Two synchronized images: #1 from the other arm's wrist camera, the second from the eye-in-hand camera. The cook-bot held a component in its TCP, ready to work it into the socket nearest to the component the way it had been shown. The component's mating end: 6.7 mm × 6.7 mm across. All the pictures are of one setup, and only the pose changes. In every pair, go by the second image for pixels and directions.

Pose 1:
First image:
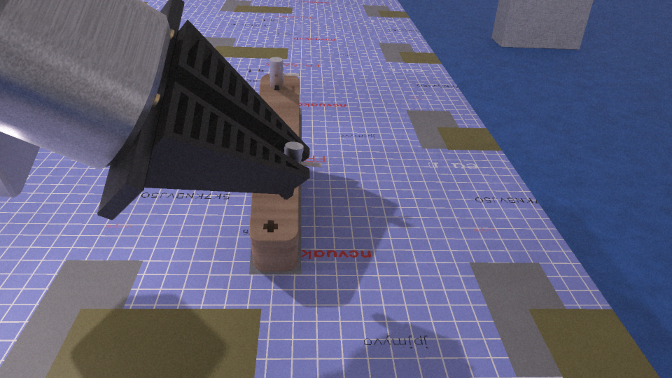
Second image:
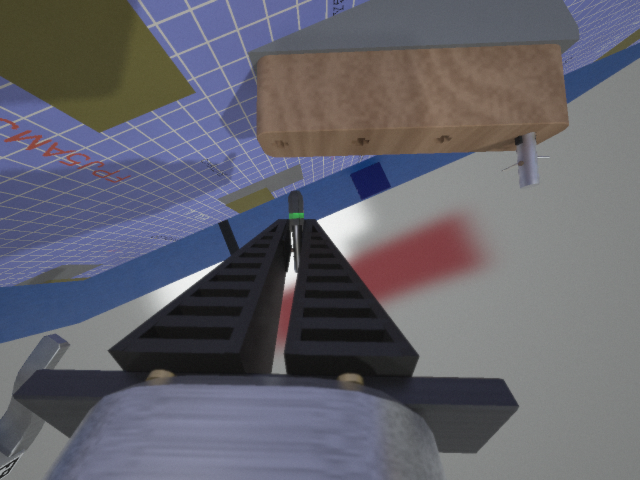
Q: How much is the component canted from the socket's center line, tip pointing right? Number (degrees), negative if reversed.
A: -3
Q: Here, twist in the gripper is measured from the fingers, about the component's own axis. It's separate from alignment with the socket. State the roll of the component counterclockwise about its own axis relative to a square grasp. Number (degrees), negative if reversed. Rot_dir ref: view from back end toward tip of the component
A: 0
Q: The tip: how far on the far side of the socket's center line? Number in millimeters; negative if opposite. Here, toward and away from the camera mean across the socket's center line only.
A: 7

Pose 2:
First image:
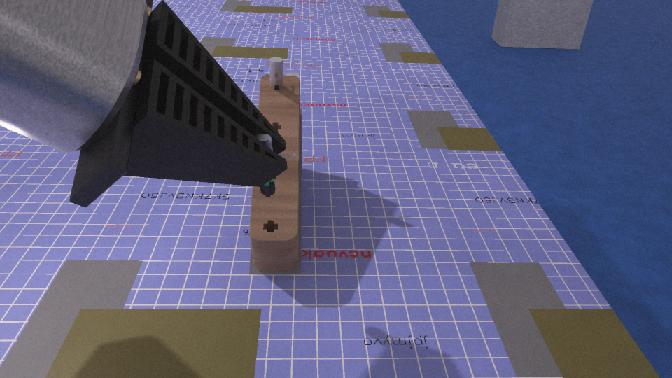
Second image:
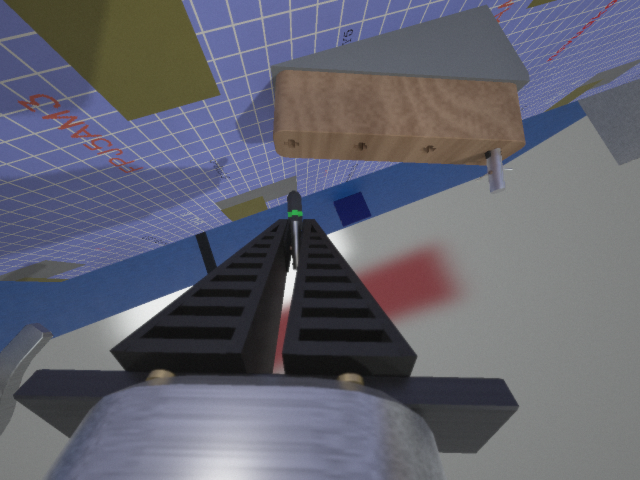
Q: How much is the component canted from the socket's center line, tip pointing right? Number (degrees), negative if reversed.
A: -4
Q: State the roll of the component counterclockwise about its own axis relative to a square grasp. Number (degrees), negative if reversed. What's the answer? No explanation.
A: -4
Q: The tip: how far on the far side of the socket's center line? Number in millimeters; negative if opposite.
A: 0

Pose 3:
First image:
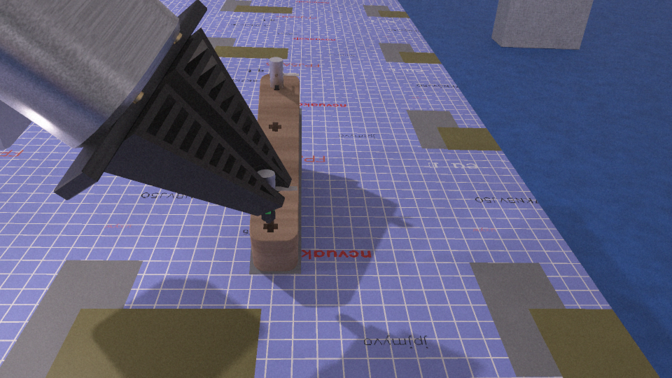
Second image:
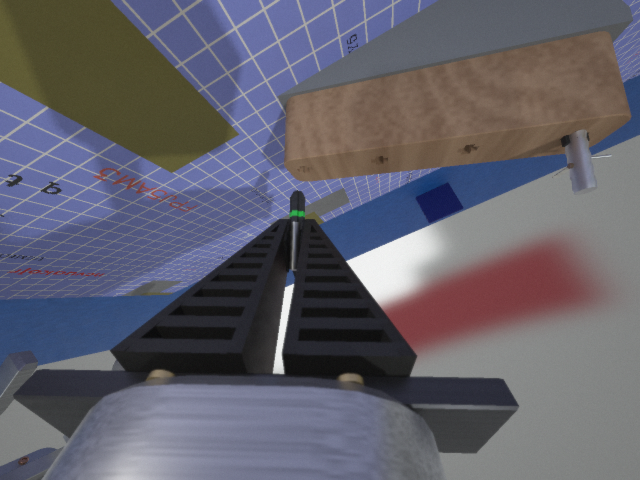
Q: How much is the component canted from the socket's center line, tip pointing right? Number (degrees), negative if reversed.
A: 0
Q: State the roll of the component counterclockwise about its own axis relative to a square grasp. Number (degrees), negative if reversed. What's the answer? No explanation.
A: 18
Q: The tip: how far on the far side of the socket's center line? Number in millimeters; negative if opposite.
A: 1
